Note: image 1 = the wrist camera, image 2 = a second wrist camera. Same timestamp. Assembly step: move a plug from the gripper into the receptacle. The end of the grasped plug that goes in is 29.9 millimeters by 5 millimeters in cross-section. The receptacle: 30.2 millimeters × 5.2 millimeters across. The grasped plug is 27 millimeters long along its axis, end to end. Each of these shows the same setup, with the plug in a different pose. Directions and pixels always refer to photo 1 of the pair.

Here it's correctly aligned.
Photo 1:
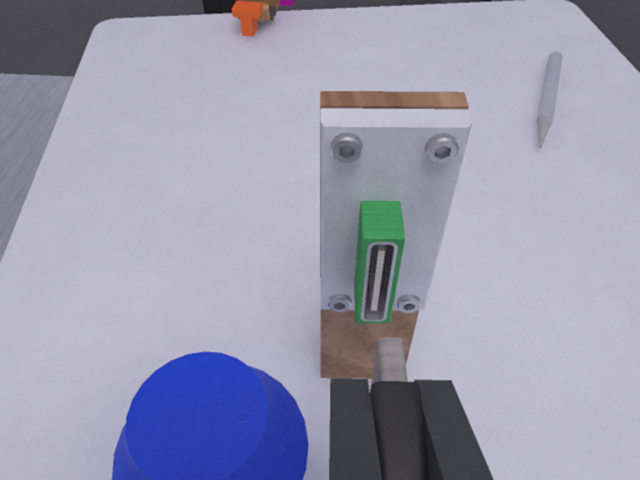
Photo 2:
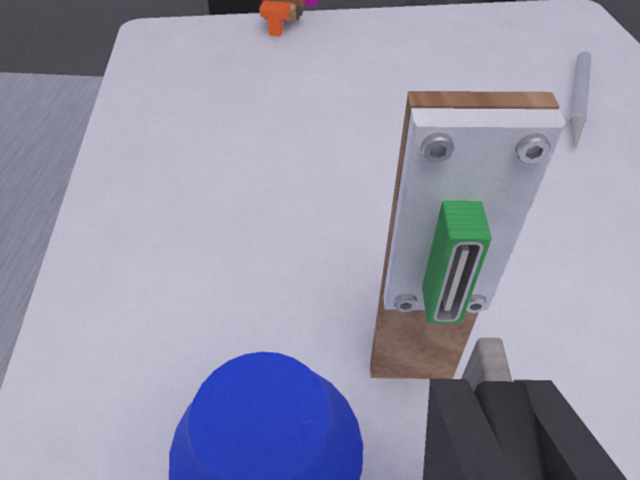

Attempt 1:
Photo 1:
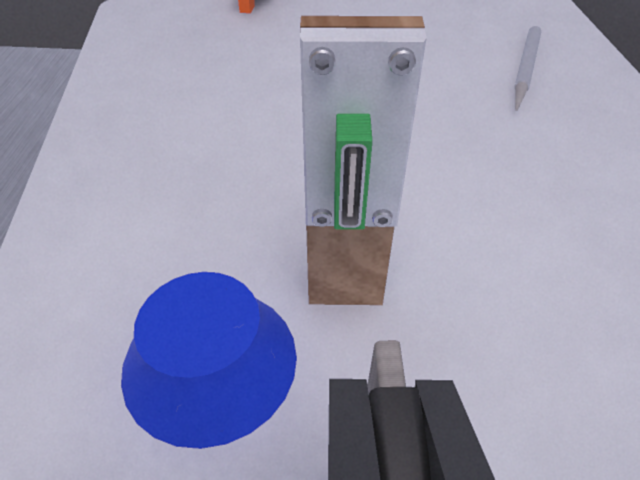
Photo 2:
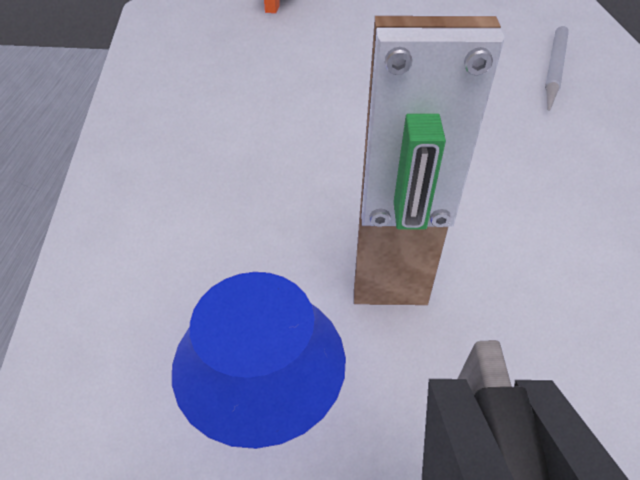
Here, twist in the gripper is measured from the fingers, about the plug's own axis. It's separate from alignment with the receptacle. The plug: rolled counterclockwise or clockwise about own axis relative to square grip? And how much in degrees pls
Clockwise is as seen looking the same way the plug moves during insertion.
0 degrees
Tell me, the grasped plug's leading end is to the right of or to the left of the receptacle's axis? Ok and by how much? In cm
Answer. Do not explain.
right, 0.46 cm
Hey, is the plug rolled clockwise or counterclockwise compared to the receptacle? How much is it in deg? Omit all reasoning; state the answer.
0 degrees
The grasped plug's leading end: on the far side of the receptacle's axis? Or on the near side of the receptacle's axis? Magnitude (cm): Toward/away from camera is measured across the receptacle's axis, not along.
far side, 0.08 cm
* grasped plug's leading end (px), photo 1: [380, 372]
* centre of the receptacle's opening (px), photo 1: [351, 188]
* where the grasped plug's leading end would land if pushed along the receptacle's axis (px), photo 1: [368, 190]

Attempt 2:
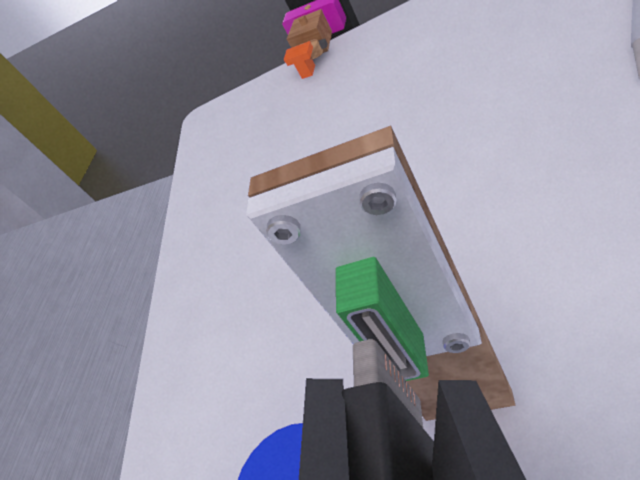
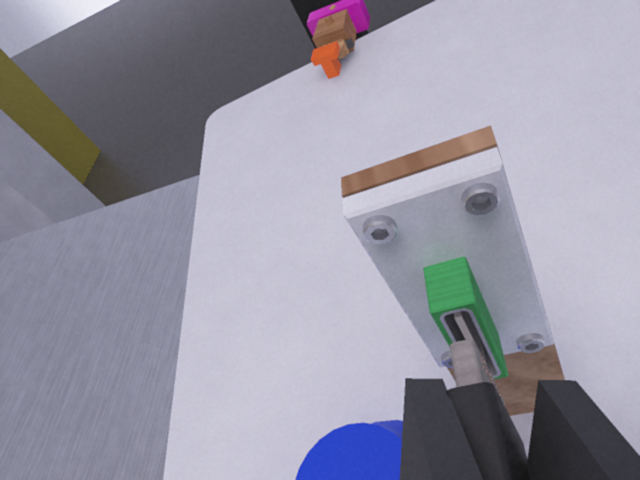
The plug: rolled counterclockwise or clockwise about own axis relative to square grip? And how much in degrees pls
counterclockwise, 26 degrees
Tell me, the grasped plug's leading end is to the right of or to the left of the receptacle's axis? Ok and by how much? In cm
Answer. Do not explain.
right, 0.01 cm
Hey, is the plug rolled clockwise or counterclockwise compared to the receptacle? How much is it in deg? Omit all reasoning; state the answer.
0 degrees
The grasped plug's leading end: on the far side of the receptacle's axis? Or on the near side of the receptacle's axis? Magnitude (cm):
near side, 0.01 cm
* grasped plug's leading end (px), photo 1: [388, 374]
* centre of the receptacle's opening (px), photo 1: [386, 347]
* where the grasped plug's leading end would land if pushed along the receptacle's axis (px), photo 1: [386, 347]
